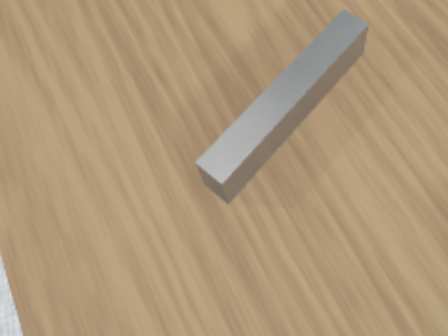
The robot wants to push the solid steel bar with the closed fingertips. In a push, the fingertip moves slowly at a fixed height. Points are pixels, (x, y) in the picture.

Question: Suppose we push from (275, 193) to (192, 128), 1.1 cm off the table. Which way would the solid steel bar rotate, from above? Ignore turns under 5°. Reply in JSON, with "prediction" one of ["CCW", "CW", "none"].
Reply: {"prediction": "CW"}
